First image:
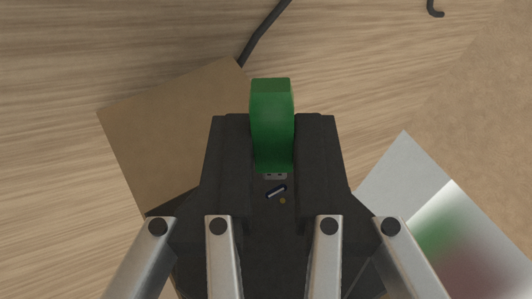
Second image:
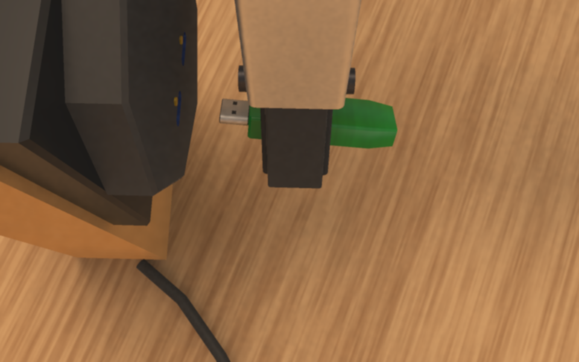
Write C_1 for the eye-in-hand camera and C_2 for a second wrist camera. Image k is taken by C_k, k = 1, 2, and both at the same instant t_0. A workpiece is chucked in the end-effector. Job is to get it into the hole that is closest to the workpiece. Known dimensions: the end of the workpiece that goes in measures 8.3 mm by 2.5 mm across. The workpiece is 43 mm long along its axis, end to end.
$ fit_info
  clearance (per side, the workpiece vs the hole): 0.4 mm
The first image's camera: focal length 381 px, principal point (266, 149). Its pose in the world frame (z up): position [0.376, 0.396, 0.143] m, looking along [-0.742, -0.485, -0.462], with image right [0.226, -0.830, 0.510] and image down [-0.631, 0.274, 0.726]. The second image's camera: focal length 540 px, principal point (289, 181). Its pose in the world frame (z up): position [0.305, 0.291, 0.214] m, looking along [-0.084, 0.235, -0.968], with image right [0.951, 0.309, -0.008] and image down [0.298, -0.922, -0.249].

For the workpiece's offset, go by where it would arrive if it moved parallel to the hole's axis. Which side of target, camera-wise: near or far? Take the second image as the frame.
Far.
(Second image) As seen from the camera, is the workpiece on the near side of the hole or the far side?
far
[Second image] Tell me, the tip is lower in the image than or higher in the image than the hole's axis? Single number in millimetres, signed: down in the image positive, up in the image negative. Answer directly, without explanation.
0
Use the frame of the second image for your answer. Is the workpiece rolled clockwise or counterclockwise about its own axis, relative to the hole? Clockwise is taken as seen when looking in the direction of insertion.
clockwise
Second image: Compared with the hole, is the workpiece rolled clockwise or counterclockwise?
clockwise
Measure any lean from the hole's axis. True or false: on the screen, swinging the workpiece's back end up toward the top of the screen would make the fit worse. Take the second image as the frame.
False
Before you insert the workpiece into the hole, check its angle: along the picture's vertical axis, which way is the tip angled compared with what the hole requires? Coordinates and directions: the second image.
Up
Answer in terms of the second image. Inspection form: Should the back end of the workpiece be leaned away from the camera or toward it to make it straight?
The back end should be leaned 5° toward the camera.
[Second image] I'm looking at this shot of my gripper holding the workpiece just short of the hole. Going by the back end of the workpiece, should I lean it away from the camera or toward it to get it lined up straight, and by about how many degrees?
Toward the camera, 5°
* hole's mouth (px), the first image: (276, 191)
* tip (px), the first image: (274, 176)
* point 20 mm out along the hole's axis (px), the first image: (276, 164)
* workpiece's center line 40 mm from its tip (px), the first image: (271, 92)
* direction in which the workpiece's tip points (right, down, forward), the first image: [0.04, 0.61, 0.79]
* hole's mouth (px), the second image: (178, 108)
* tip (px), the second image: (220, 110)
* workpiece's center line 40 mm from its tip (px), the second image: (381, 125)
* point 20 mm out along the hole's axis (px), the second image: (261, 110)
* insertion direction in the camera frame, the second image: [-1.00, -0.02, 0.01]
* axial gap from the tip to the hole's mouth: 10 mm
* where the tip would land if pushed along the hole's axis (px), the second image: (179, 109)
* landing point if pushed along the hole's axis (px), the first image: (274, 189)
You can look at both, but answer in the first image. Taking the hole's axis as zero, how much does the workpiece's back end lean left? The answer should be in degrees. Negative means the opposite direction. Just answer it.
1
